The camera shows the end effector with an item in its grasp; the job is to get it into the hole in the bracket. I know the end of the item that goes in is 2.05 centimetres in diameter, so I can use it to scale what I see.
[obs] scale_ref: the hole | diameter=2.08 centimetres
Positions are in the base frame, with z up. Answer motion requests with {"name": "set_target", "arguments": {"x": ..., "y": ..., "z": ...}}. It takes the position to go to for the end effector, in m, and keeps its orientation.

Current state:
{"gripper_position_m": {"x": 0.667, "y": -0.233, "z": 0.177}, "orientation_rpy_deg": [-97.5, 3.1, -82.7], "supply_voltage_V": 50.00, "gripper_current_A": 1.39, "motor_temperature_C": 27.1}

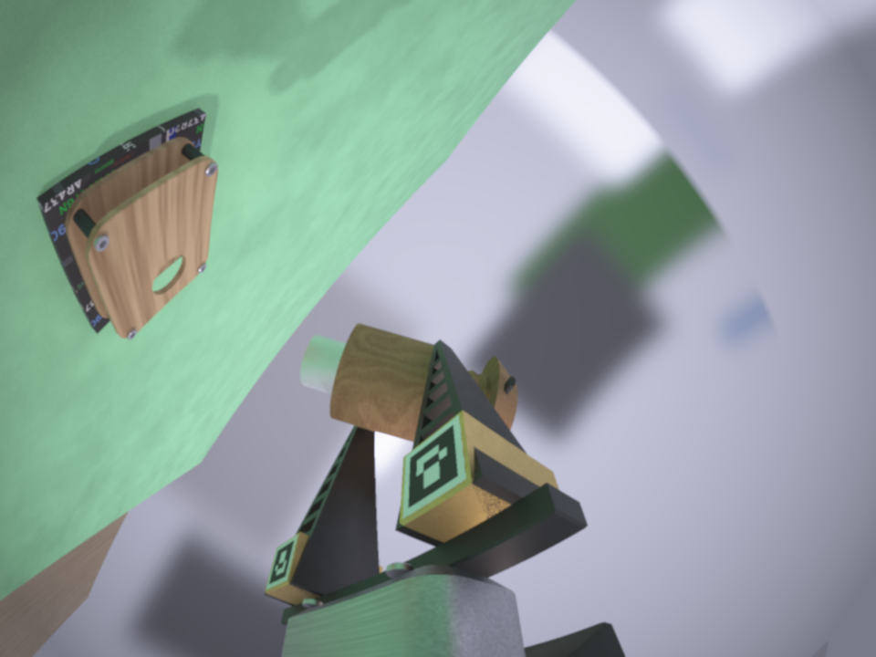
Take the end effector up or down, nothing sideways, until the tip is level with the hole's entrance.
{"name": "set_target", "arguments": {"x": 0.667, "y": -0.233, "z": 0.105}}
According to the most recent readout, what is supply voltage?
50.00 V
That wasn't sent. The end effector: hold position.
{"name": "set_target", "arguments": {"x": 0.667, "y": -0.233, "z": 0.177}}
